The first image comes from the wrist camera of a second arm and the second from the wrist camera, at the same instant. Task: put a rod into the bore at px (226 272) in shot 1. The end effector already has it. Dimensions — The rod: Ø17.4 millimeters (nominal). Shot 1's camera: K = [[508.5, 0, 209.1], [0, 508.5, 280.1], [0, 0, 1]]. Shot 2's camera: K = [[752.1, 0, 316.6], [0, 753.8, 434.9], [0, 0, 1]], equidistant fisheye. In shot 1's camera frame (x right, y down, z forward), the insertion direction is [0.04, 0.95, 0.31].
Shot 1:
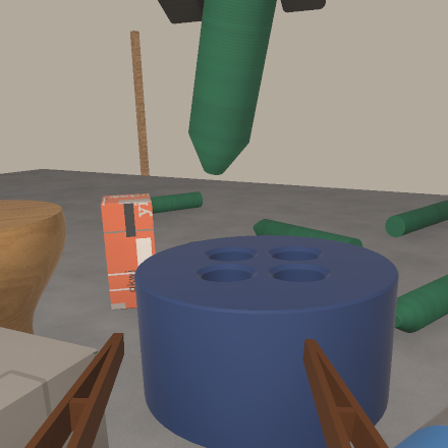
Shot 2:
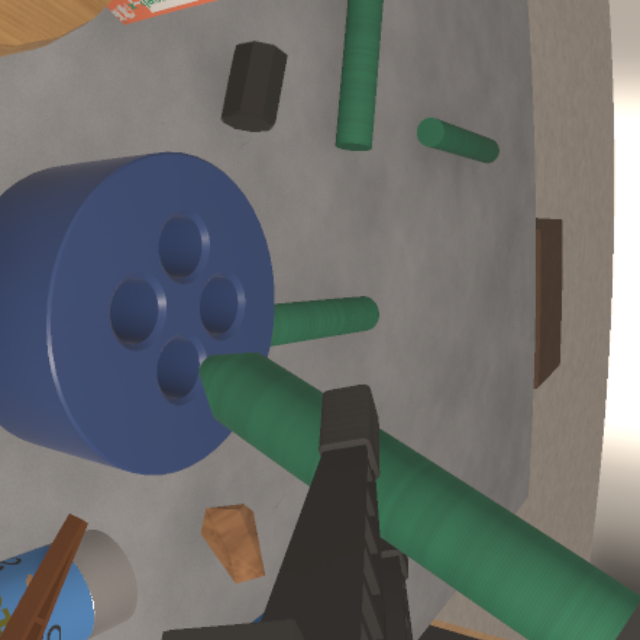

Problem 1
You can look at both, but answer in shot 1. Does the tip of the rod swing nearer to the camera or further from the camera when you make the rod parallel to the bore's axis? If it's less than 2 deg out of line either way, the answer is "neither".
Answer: nearer

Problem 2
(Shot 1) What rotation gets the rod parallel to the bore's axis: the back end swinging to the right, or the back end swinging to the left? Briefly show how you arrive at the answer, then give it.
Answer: Tip at (213, 170)
30 mm back along its center line: (230, 63)
If it were straight, that would be at (209, 59)
The difference has a component of 20.2 px to the right
At about 3.75 px/mm, that's 20.2 / 3.75 = 5.4 mm
Its back end leans asin(5.4 / 30) = 10° that way, so its tip points to the left
Answer: left

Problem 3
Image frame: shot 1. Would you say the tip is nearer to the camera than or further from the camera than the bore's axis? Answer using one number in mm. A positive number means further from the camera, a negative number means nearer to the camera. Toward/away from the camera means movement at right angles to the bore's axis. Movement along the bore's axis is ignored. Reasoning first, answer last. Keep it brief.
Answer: Shot 1: tip at (213, 170), bore at (226, 272)
Shot 2: tip at (209, 367), bore at (139, 311)
Let g be the gap along the axis, d the offset away from shot 1's camera, and s the offset to the right in shot 1
s ≈ -3.1 mm
In shot 1 it looks 29.9 mm out along the axis: 0.95 g + 0.3 d = 29.9
In shot 2 it looks 11.1 mm across the axis (down is positive): -0.83 d + 0.55 s = 11.1
Solving: g = 36.3 mm, d = -15.4 mm
Answer: -15.4

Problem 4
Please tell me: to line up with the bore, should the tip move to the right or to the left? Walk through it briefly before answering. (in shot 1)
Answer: Tip at (213, 170), bore at (226, 272)
Gap along the axis ≈ 36.1 mm
Pushed straight in, it lands at (217, 287)
Its miss has a component of 9.5 px to the left
Scale that way ≈ 3.04 px/mm
Offset = 9.5 / 3.04 = 3.1 mm
Answer: right
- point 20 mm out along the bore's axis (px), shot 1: (224, 214)
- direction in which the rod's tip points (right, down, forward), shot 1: [-0.14, 0.80, 0.58]
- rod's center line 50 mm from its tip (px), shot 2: (382, 483)
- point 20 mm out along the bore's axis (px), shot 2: (193, 315)
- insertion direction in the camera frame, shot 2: [-0.83, -0.16, 0.53]
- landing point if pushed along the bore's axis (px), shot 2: (104, 352)

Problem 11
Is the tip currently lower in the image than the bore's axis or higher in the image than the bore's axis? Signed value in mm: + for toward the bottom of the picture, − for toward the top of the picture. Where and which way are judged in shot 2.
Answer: 11.6

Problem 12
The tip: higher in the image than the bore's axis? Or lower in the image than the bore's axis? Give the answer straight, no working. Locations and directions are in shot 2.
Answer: lower
